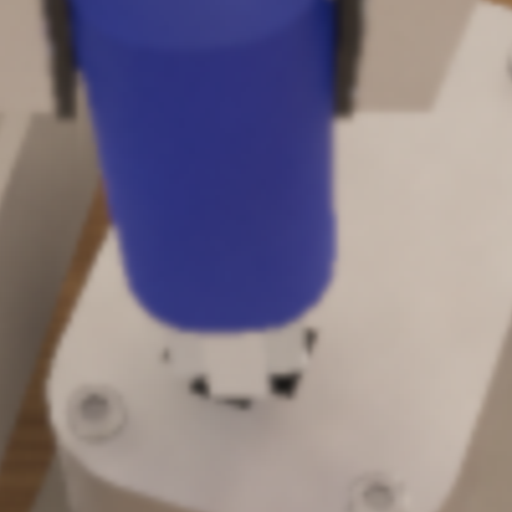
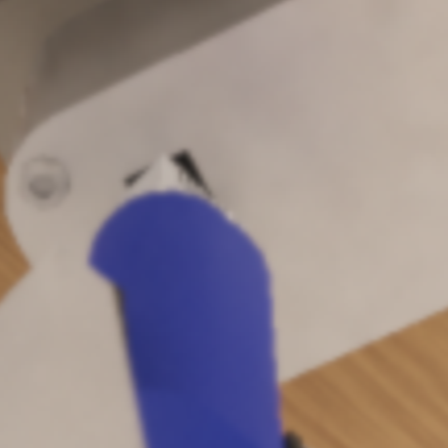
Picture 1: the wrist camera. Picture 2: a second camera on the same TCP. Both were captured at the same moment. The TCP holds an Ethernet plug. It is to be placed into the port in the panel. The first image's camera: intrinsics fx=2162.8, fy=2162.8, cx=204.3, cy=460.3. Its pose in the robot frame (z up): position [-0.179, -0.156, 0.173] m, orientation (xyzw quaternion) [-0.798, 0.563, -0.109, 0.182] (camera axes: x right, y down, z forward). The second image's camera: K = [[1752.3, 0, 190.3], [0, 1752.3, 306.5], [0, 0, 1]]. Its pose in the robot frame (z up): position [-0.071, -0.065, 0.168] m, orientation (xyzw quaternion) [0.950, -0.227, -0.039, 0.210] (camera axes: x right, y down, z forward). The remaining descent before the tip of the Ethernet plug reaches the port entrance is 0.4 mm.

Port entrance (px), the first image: (240, 345)

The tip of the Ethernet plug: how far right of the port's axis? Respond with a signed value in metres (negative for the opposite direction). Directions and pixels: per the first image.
0.000
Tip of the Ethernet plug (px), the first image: (239, 341)
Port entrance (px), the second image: (182, 214)

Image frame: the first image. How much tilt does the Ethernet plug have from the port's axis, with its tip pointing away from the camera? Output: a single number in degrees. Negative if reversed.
1
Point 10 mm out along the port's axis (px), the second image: (184, 253)
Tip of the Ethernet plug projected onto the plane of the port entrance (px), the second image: (183, 212)

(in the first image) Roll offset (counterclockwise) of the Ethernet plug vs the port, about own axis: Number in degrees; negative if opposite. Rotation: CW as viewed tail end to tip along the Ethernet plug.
20

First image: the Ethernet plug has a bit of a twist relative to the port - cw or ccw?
ccw
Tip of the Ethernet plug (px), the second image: (183, 214)
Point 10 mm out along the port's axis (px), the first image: (238, 289)
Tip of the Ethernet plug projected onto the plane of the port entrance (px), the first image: (239, 343)
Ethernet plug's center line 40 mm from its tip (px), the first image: (210, 87)
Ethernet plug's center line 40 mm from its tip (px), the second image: (173, 395)

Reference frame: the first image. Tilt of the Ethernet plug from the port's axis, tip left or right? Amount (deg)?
Right, 2 deg

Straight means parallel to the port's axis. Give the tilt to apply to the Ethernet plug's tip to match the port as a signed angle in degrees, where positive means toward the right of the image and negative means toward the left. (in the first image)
-2°
